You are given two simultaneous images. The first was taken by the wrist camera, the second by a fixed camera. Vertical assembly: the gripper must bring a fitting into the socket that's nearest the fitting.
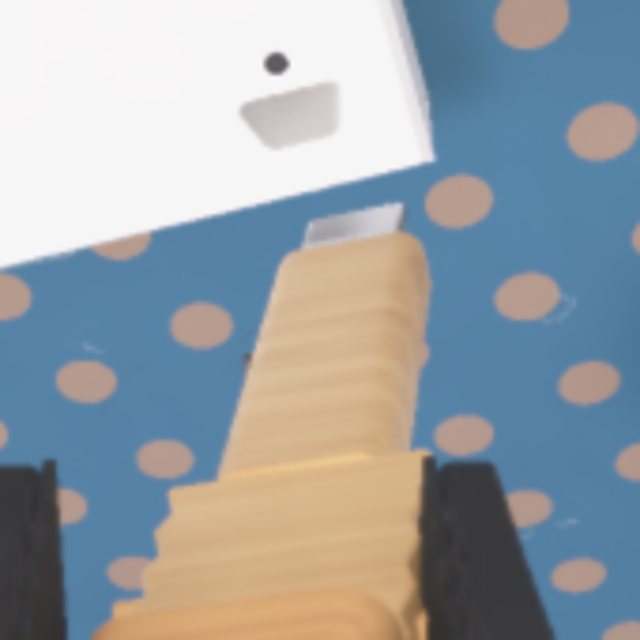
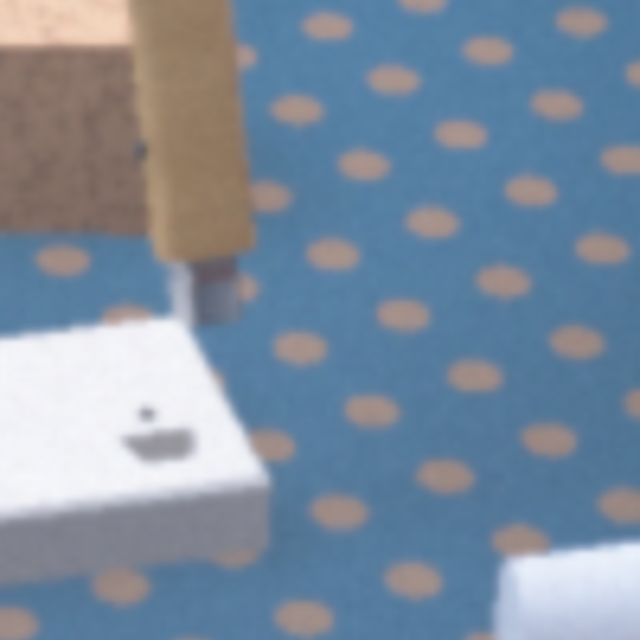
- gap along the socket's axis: 16 mm
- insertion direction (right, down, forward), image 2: [0.00, 0.87, 0.49]
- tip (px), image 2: x=212, y=320
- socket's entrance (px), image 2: x=162, y=445
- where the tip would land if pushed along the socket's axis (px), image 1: x=354, y=106
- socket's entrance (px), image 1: x=295, y=119
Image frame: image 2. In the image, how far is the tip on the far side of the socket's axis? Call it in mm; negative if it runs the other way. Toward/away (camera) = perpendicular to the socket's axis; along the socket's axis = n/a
1
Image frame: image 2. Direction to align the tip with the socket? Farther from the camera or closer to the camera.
closer
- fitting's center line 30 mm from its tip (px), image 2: x=183, y=43
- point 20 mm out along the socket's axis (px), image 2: x=170, y=289
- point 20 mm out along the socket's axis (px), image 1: x=301, y=292
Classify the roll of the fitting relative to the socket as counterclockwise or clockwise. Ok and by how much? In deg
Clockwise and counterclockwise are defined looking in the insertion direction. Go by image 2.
clockwise, 1°
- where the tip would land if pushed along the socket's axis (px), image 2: x=205, y=441
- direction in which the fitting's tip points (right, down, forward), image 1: [0.17, -0.54, 0.82]
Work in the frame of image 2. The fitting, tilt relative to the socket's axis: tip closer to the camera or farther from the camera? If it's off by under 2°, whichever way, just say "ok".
closer
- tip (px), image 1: x=362, y=238
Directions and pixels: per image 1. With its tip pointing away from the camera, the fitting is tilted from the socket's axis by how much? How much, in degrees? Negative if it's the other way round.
19
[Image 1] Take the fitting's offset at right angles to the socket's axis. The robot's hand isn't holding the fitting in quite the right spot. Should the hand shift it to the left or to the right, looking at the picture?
It should shift it to the left.
